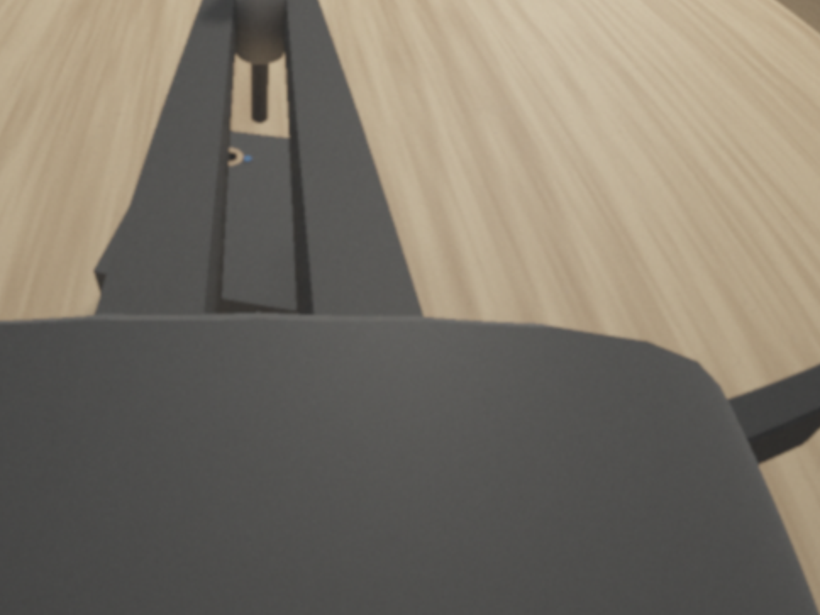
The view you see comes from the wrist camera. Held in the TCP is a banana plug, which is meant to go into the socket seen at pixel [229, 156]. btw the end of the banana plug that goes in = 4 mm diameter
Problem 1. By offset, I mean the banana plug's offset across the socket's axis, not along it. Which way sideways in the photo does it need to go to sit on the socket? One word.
left
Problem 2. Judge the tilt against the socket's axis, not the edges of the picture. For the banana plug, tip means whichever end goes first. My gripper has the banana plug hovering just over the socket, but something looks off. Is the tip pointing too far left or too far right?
Too far left.
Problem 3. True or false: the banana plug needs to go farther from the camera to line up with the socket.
True
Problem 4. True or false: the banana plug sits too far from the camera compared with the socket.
False
